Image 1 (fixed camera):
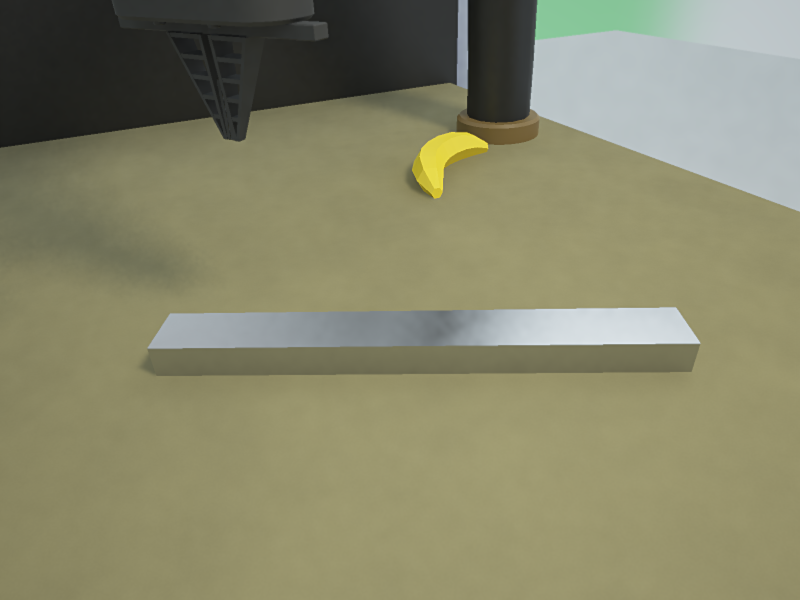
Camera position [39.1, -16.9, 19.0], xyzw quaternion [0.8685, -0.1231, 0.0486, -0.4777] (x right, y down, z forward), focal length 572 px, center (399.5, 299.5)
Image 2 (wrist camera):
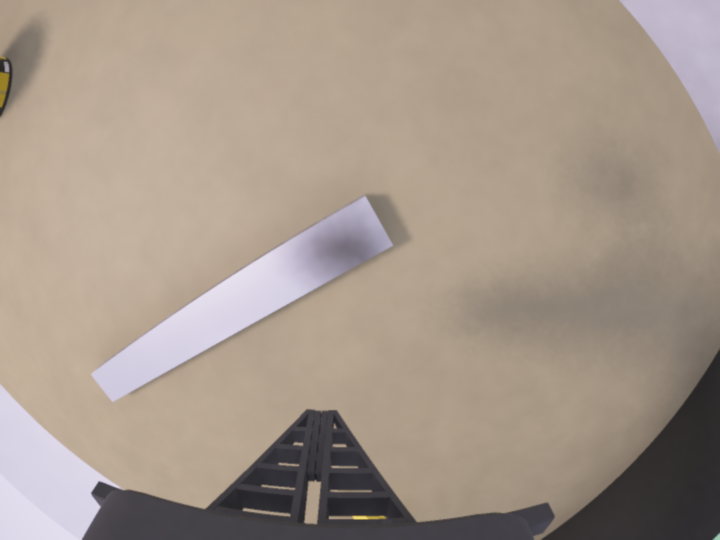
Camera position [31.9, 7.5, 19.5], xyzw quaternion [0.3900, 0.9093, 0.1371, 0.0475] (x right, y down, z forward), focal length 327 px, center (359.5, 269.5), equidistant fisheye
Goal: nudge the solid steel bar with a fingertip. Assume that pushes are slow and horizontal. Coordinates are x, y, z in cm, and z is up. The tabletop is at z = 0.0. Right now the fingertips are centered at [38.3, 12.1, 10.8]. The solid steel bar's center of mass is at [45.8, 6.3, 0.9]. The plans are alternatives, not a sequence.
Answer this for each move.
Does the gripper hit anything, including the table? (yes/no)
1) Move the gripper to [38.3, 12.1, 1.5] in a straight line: no
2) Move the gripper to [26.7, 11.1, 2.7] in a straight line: no
